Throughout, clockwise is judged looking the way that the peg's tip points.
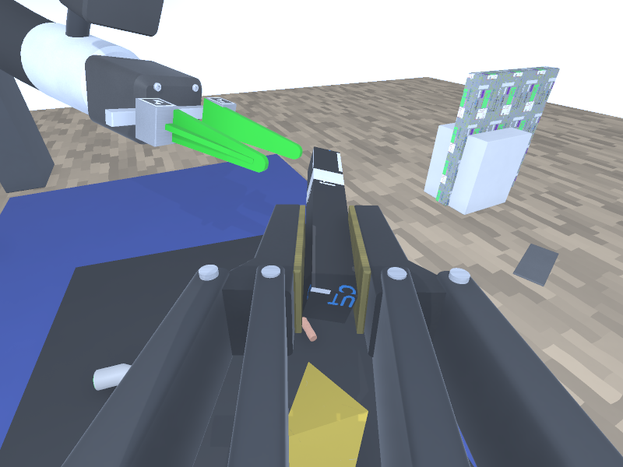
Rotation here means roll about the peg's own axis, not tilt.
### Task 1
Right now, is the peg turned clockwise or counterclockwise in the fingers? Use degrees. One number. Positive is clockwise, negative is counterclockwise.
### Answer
+13

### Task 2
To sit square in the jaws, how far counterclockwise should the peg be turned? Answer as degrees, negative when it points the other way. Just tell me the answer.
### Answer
+13
